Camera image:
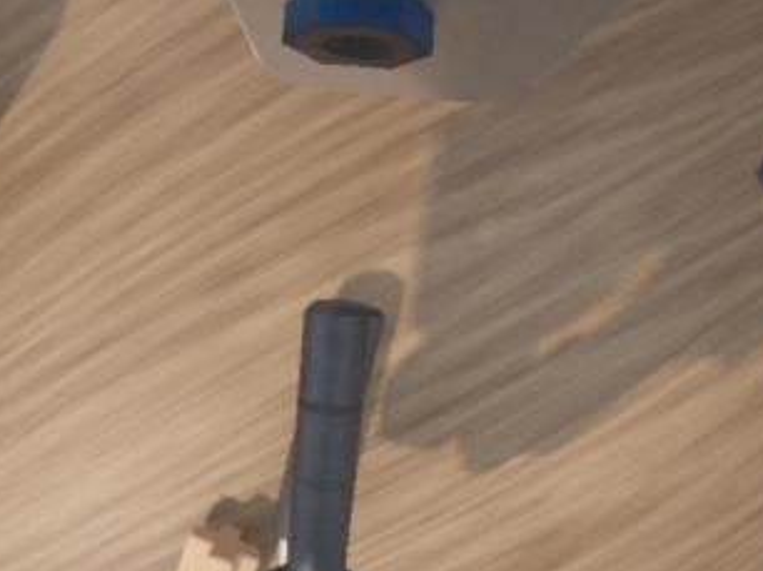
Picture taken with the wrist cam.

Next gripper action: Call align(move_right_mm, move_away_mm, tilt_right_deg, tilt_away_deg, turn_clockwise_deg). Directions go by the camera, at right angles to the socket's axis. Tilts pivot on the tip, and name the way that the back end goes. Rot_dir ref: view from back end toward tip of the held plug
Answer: align(-0.1, -0.1, 0, 0, 0)
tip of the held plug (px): (338, 302)
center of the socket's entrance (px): (357, 47)
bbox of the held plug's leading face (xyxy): [315, 299, 362, 305]
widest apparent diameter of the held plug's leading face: 47 px
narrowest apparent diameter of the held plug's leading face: 4 px
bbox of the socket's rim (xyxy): [320, 35, 393, 58]
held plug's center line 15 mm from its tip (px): (325, 455)
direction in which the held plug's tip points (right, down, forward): [0.08, -0.98, -0.17]
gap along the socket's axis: 24.3 mm
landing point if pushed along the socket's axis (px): (358, 48)
